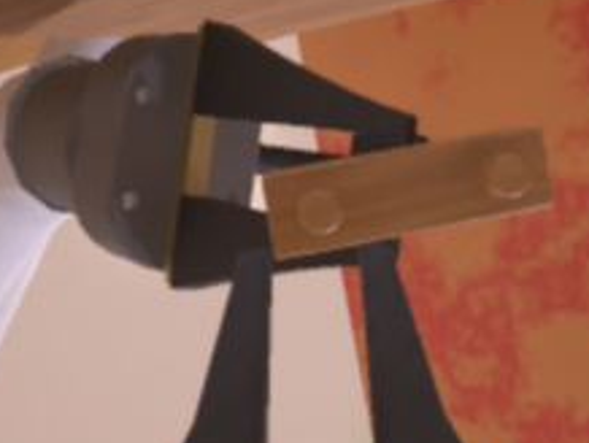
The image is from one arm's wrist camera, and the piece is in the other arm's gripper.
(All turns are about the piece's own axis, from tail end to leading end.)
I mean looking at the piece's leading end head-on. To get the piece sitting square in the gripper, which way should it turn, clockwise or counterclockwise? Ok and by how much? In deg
Clockwise, 19°
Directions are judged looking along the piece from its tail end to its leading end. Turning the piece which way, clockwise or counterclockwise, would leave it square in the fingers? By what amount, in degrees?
Counterclockwise, 19°
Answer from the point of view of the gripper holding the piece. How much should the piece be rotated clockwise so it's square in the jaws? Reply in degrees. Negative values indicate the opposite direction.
-19
